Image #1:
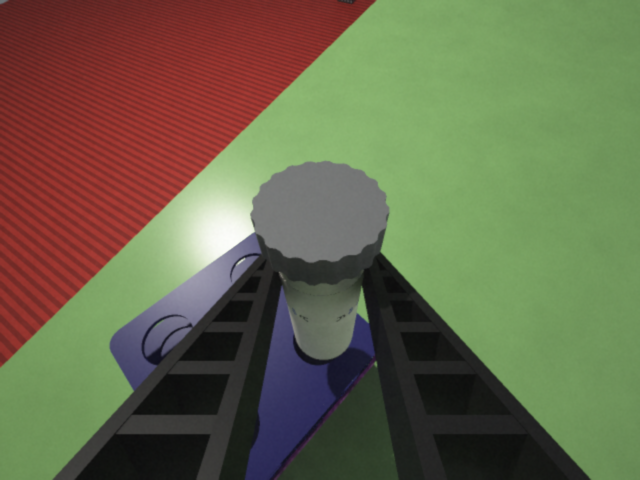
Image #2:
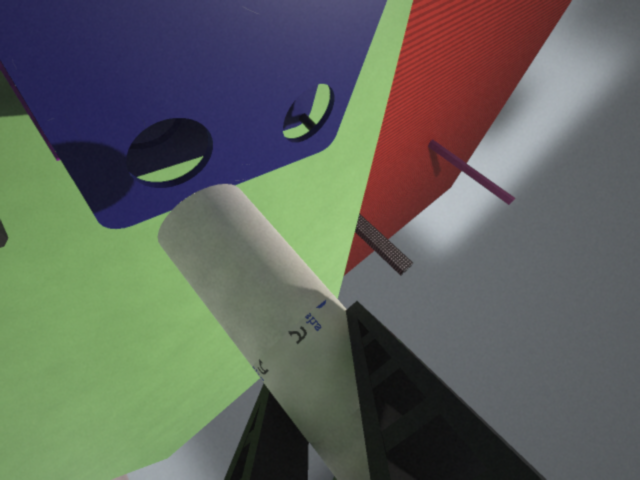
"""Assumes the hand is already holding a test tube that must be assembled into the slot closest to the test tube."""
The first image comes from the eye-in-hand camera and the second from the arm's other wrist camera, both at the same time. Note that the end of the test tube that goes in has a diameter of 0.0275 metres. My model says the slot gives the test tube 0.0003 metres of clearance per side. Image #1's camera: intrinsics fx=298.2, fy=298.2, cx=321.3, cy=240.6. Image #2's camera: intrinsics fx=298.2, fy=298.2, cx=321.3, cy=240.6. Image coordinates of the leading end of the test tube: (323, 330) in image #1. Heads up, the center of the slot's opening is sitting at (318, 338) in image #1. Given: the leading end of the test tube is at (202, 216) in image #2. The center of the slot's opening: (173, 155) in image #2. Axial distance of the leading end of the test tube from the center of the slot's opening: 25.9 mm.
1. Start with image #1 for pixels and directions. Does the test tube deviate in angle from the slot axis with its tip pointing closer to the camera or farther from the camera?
Closer
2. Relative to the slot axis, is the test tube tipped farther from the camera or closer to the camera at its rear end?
Farther
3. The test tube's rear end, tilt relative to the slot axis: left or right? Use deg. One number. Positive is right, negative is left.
-0.9
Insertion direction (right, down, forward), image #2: [-0.63, -0.73, 0.26]
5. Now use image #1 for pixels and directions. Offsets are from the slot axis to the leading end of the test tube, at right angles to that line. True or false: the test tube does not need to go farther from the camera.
False
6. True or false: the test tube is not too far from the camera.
True
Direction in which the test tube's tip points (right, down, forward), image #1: [0.02, 0.60, 0.80]
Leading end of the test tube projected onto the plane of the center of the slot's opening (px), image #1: (323, 344)
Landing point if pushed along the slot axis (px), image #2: (159, 159)
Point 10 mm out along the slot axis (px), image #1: (317, 333)
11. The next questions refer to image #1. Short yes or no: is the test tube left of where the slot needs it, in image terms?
No
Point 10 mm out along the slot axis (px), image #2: (189, 176)
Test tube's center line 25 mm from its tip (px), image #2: (254, 280)
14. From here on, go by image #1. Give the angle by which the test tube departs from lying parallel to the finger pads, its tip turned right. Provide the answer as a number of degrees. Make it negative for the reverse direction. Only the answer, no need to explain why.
+1.0
